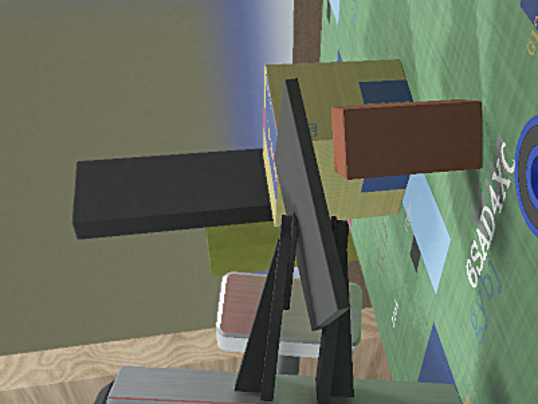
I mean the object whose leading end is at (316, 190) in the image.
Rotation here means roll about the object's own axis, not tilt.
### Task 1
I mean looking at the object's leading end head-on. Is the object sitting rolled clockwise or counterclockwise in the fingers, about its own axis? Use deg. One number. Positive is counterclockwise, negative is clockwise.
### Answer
16.9
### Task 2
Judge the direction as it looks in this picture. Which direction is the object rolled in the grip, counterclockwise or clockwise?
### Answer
counterclockwise
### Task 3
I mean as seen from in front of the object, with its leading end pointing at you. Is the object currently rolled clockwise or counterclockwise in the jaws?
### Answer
counterclockwise
